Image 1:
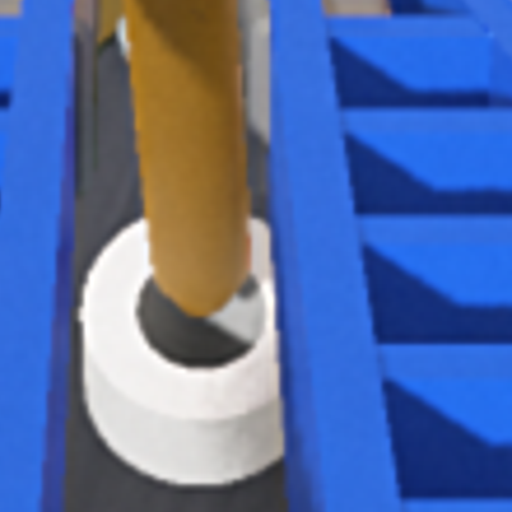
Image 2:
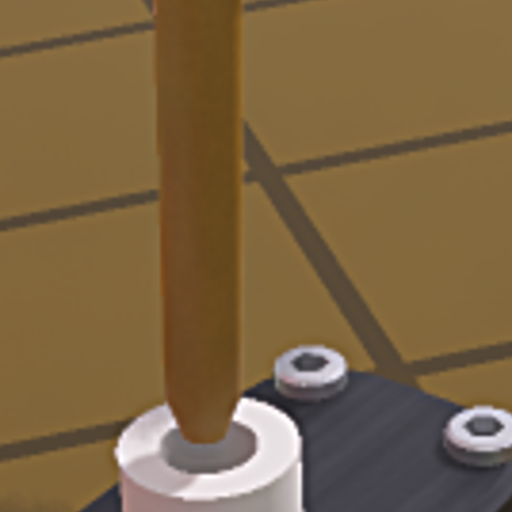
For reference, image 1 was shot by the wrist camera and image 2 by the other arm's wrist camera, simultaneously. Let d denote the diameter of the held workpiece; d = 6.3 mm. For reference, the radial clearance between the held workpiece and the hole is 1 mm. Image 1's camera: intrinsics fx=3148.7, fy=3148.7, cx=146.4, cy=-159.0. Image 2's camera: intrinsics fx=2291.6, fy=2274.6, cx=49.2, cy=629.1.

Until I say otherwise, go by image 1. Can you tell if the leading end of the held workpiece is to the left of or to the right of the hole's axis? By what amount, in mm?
0.0 mm
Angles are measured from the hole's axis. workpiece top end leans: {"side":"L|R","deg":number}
{"side":"L","deg":3}
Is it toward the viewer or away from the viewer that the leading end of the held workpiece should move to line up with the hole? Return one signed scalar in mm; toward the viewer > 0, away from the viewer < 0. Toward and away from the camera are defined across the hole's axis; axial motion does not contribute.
0.6
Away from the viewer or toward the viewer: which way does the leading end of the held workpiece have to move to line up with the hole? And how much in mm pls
Toward, 0.6 mm
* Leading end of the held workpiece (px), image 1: (202, 288)
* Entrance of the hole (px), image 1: (201, 310)
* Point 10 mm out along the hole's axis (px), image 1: (203, 233)
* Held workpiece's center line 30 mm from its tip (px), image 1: (183, 31)
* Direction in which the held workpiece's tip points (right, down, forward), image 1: [0.05, 0.59, 0.81]
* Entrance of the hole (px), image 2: (208, 445)
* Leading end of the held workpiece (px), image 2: (203, 431)
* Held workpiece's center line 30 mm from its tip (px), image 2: (199, 99)
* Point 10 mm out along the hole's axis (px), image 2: (200, 343)
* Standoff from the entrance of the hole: 1.8 mm
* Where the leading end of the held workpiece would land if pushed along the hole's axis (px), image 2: (204, 449)
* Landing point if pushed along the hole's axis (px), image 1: (202, 302)
